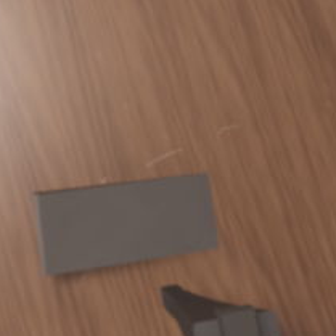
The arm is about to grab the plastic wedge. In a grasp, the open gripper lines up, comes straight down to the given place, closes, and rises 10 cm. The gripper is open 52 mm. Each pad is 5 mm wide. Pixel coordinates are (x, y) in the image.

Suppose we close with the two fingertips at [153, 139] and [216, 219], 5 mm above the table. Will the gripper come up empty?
Yes
